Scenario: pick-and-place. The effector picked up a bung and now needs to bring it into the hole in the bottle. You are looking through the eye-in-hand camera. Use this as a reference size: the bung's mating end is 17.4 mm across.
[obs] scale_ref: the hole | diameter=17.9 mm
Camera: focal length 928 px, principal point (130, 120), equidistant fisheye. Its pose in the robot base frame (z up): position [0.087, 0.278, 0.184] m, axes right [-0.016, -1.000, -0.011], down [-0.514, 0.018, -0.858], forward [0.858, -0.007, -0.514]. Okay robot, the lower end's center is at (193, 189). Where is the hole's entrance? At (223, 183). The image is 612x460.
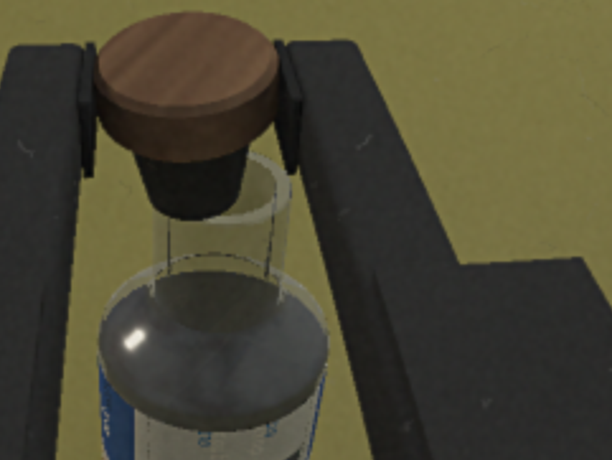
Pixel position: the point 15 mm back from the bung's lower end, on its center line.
(188, 105)
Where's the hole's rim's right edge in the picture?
(277, 185)
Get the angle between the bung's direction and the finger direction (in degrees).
83
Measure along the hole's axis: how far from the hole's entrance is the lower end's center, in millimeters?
9.8 mm
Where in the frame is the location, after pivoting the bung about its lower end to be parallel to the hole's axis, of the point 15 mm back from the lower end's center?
(196, 98)
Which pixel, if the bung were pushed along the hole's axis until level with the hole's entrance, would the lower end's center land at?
(192, 242)
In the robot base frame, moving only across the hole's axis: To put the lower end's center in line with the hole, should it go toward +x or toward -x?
+x
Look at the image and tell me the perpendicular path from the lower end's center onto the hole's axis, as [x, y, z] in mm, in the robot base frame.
[15.5, -6.2, 0.0]
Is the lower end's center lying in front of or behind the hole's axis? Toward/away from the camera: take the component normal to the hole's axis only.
in front
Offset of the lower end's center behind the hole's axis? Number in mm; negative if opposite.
-16.1
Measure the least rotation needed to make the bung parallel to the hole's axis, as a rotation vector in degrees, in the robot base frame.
[5, 6, 0]
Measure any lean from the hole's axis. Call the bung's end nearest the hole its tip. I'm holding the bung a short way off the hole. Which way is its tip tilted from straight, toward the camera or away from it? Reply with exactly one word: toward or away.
away
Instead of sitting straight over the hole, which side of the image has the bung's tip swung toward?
Right
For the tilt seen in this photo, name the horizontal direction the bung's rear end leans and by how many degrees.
Left, 4°
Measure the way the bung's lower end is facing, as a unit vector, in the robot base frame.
[0.10, -0.09, -0.99]
